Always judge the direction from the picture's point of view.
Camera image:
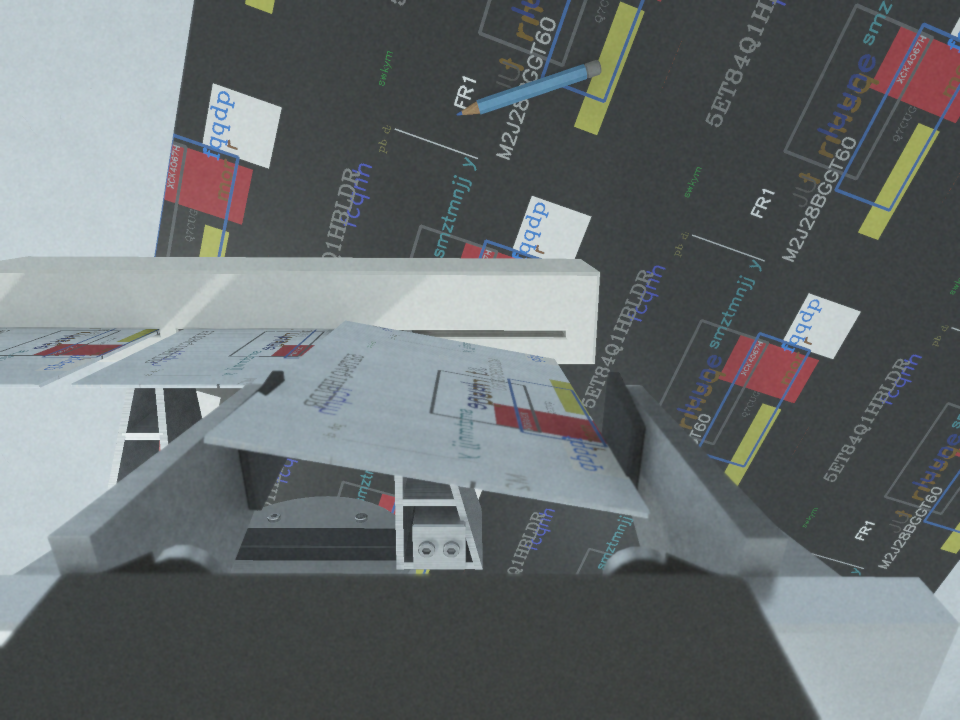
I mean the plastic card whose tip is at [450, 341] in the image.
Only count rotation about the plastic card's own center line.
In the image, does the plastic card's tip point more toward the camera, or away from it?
Away
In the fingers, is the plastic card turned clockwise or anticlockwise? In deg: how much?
10.5° clockwise
